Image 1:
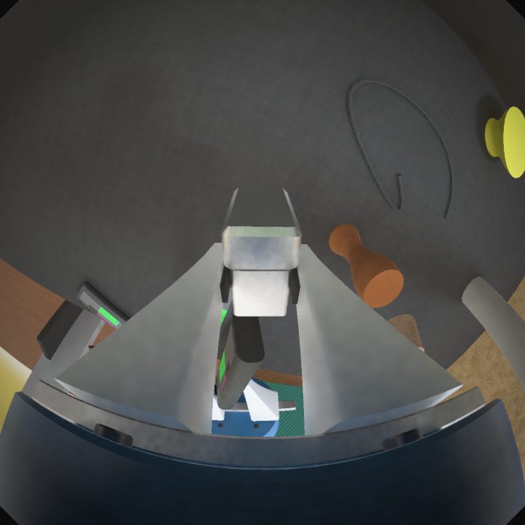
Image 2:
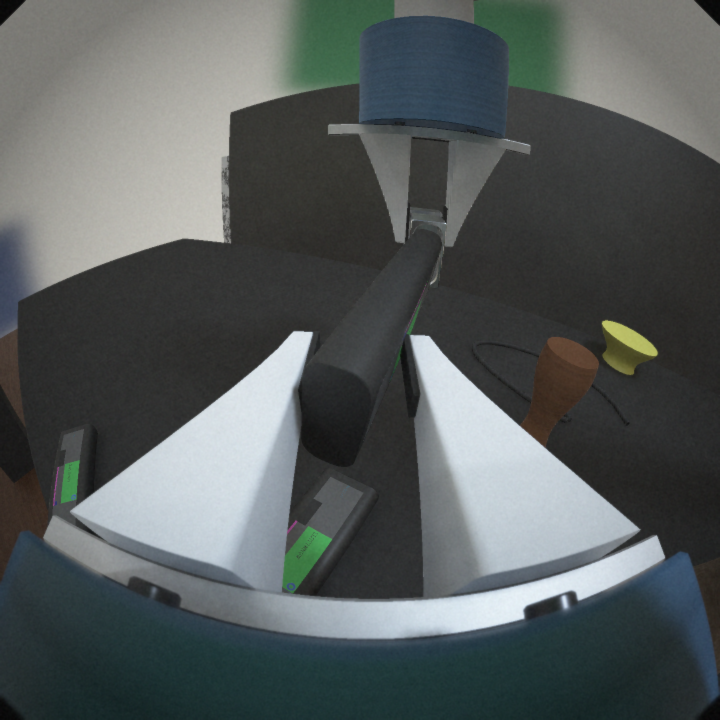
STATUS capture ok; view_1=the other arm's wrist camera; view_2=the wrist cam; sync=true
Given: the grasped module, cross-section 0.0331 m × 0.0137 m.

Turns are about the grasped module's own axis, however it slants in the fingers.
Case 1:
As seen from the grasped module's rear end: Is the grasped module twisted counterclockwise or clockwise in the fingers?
Clockwise
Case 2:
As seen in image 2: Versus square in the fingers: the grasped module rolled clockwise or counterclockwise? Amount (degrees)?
Clockwise, 8.0 degrees
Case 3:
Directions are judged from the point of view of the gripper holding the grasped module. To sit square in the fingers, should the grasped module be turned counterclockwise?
Yes
